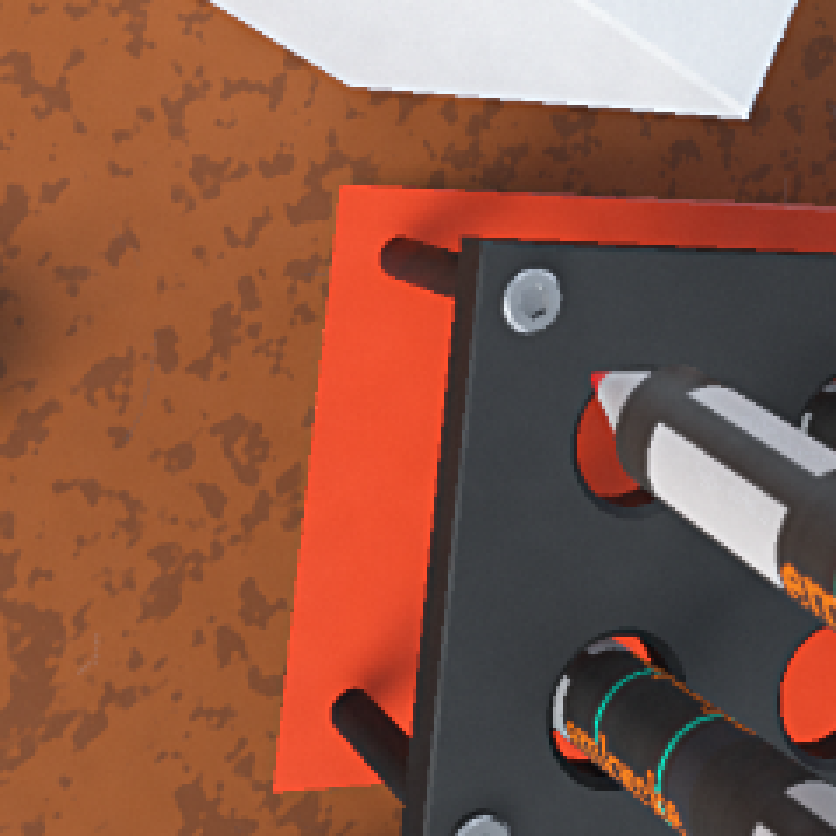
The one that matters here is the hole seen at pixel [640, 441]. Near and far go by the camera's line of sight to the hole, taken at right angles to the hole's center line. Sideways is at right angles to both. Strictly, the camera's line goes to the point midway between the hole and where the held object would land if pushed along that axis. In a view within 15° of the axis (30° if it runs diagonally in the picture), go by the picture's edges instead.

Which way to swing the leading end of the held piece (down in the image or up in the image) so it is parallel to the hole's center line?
Down

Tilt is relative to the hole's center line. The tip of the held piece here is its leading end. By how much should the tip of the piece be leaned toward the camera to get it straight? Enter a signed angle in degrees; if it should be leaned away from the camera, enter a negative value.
-5.8°

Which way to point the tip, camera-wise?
Away from the camera.

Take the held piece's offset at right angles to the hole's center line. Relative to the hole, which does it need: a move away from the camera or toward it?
away

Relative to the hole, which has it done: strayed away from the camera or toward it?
toward

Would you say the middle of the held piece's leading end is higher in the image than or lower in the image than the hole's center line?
Higher

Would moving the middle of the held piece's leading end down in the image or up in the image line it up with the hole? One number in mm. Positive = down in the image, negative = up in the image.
+3.8

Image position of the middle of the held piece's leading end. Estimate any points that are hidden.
(596, 377)

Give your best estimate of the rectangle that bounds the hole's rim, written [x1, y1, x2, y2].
[580, 374, 698, 508]

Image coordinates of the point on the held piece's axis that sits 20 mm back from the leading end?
(698, 446)

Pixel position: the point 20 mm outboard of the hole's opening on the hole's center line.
(725, 478)

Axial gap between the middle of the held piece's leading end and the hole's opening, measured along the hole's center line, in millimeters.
21.2 mm

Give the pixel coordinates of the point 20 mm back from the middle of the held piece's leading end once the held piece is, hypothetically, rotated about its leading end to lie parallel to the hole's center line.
(689, 414)

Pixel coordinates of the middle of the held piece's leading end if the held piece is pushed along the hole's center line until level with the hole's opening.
(515, 346)
